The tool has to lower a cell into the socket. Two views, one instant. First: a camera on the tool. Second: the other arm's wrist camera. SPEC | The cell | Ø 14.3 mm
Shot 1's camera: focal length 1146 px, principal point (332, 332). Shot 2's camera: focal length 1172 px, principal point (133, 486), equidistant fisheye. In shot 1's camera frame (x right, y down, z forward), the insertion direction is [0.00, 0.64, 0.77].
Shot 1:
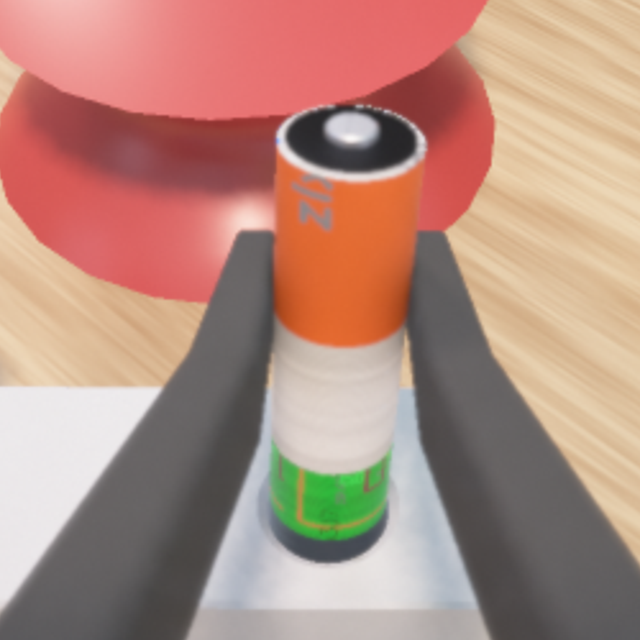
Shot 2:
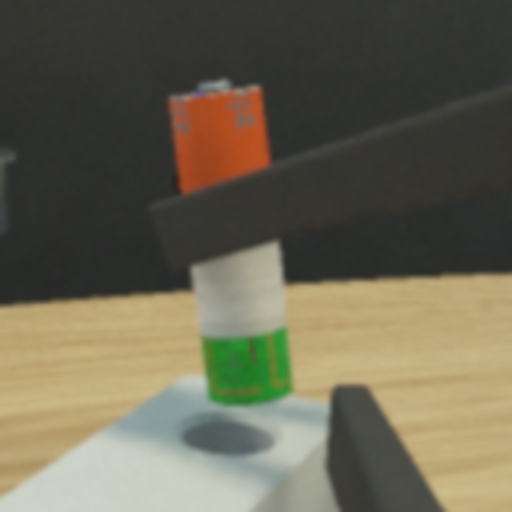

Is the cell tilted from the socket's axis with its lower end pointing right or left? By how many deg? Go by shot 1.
3 deg left
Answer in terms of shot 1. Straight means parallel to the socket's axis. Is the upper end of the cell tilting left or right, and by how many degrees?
Right, 3 degrees
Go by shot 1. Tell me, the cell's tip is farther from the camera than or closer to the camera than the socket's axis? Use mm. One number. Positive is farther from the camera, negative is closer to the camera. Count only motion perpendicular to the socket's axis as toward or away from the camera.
-4
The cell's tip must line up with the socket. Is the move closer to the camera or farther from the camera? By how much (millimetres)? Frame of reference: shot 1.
4 mm farther
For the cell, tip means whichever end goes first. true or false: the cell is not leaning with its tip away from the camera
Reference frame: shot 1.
true
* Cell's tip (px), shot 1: (328, 497)
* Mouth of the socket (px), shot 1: (328, 503)
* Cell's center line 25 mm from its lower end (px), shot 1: (338, 340)
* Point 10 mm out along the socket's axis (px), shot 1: (328, 461)
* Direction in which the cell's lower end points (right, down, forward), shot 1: [-0.05, 0.78, 0.63]
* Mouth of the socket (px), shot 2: (228, 432)
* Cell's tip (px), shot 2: (251, 395)
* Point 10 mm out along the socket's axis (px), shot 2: (231, 377)
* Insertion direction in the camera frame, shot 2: [-0.02, 0.89, 0.45]
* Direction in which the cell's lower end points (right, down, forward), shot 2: [0.13, 0.94, 0.31]
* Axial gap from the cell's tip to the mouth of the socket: 8 mm
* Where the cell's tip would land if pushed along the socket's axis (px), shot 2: (248, 437)
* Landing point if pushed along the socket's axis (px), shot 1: (328, 528)
